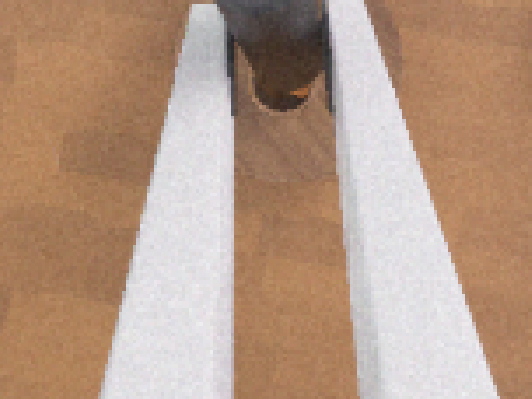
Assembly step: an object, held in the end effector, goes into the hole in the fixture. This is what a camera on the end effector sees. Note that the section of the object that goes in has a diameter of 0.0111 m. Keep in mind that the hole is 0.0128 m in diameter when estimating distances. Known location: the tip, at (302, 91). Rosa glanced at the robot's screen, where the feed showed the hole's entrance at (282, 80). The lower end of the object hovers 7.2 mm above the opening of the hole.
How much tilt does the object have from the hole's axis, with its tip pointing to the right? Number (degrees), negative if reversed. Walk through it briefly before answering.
Tip at (302, 91)
50 mm back along its center line: (284, 44)
If it were straight, that would be at (309, 111)
The difference has a component of 24.0 px to the left
At about 6.27 px/mm, that's 24.0 / 6.27 = 3.8 mm
Its tail end leans asin(3.8 / 50) = 4° that way, so its tip points to the right
Answer: 4
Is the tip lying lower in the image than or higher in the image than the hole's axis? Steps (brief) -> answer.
Tip at (302, 91), hole at (282, 80)
Gap along the axis ≈ 7.2 mm
Pushed straight in, it lands at (301, 89)
Its miss has a component of 8.3 px toward the bottom of the picture
Scale that way ≈ 4.79 px/mm
Offset = 8.3 / 4.79 = 1.7 mm
Answer: lower
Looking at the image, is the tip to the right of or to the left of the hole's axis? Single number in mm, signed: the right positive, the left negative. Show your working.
Tip at (302, 91), hole at (282, 80)
Gap along the axis ≈ 7.2 mm
Pushed straight in, it lands at (301, 89)
Its miss has a component of 18.6 px to the right
Scale that way ≈ 4.76 px/mm
Offset = 18.6 / 4.76 = 3.9 mm
Answer: 3.9
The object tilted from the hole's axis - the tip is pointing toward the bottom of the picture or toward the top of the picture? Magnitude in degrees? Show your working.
Tip at (302, 91)
50 mm back along its center line: (284, 44)
If it were straight, that would be at (309, 111)
The difference has a component of 66.5 px toward the top of the picture
At about 6.3 px/mm, that's 66.5 / 6.3 = 10.6 mm
Its tail end leans asin(10.6 / 50) = 12° that way, so its tip points toward the bottom of the picture
Answer: down, 12 deg
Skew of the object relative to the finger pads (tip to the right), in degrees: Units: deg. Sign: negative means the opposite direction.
4
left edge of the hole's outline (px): (252, 80)
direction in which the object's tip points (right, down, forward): [0.09, 0.27, 0.96]
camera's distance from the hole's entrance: 23.6 cm
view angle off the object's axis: 9 deg
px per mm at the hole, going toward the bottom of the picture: 4.8
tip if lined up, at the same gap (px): (283, 82)
